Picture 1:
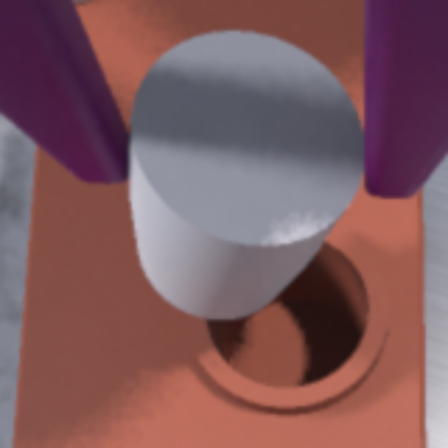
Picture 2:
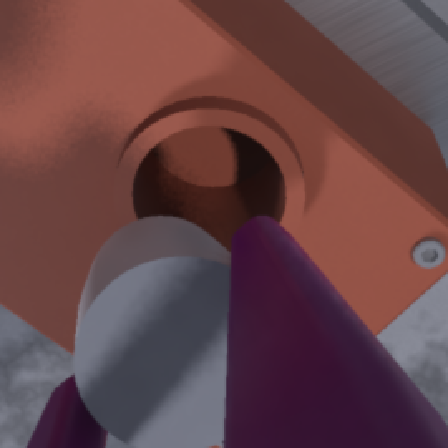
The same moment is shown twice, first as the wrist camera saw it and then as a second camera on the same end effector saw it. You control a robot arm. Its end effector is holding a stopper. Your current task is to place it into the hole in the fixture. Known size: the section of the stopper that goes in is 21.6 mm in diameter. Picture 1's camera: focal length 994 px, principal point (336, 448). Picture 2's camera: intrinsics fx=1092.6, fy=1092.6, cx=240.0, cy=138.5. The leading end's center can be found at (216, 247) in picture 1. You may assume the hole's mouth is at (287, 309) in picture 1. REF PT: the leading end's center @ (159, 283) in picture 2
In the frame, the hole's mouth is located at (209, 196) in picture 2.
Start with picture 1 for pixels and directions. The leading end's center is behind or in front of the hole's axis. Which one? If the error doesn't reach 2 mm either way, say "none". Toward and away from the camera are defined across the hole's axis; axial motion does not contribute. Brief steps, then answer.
Picture 1: leading end at (216, 247), hole at (287, 309)
Picture 2: leading end at (159, 283), hole at (209, 196)
Let g be the gap along the axis, d the offset away from picture 1's camera, and s the offset to the right in picture 1
s ≈ -6.7 mm
In picture 1 it looks 8.9 mm out along the axis: 0.36 g + 0.93 d + 0.06 s = 8.9
In picture 2 it looks 11.8 mm out along the axis: 0.46 g - 0.34 d - 0.82 s = 11.8
Solving: g = 16.4 mm, d = 3.7 mm
Answer: Behind

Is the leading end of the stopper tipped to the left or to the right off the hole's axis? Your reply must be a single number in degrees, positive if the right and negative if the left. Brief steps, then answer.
Leading end at (216, 247)
20 mm back along its center line: (242, 163)
If it were straight, that would be at (187, 165)
The difference has a component of 53.8 px to the right
At about 9.91 px/mm, that's 53.8 / 9.91 = 5.4 mm
Its back end leans asin(5.4 / 20) = 16° that way, so its leading end points to the left
Answer: -16

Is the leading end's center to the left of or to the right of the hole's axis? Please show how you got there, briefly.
Leading end at (216, 247), hole at (287, 309)
Gap along the axis ≈ 16.5 mm
Pushed straight in, it lands at (233, 297)
Its miss has a component of 49.0 px to the left
Scale that way ≈ 7.35 px/mm
Offset = 49.0 / 7.35 = 6.7 mm
Answer: Left
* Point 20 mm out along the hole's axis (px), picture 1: (274, 248)
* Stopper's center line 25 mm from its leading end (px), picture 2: (179, 355)
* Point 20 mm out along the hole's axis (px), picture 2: (205, 268)
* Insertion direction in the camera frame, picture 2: [0.00, -0.41, 0.91]
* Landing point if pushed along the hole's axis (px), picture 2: (167, 223)

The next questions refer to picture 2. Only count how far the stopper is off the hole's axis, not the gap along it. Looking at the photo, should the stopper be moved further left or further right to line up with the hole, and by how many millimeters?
Further right, 5.7 mm

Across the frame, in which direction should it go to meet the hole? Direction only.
right

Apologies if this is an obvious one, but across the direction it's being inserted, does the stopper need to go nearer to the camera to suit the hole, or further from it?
nearer

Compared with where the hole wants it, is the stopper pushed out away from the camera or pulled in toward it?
Pushed out
